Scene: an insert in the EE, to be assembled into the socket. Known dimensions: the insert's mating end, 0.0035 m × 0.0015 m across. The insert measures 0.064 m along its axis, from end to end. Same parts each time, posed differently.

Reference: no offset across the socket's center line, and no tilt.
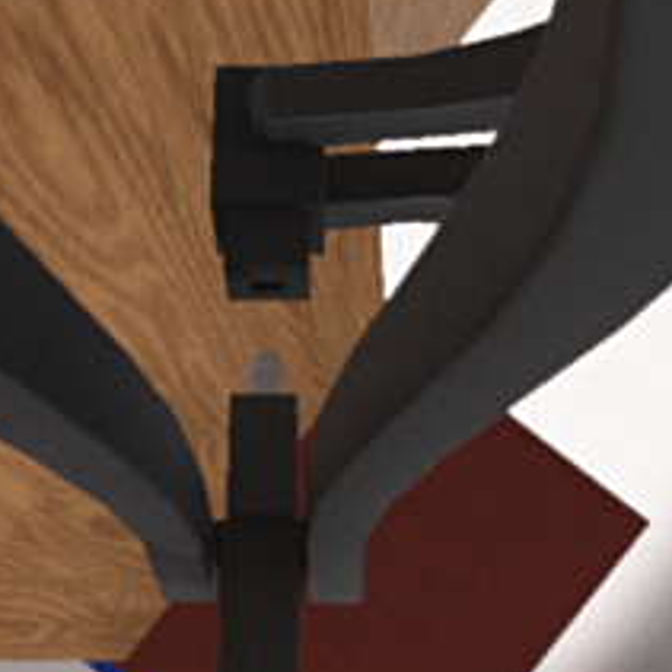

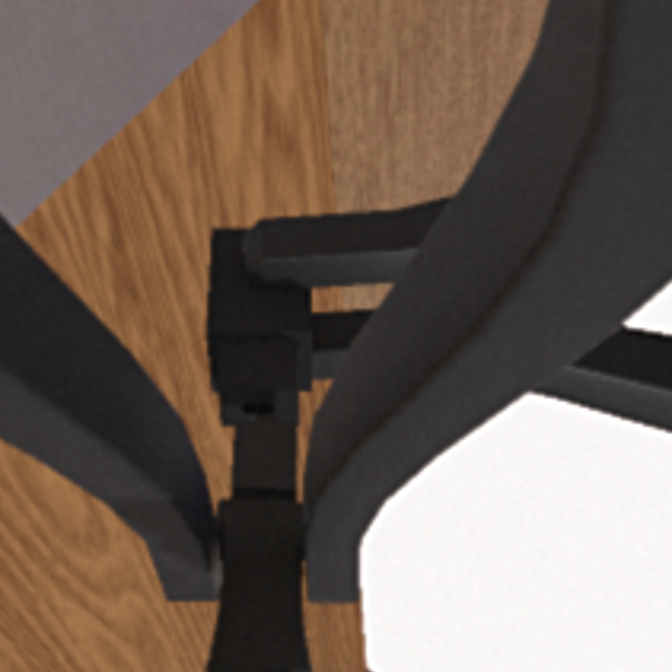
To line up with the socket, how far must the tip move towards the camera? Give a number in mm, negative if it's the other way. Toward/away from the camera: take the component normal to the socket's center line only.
0.8

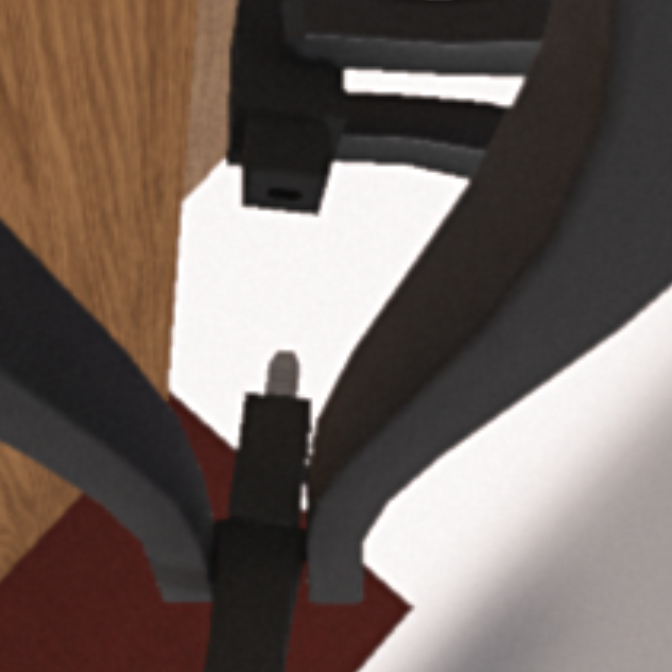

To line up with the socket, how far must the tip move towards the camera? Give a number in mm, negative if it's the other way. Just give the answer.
-0.9
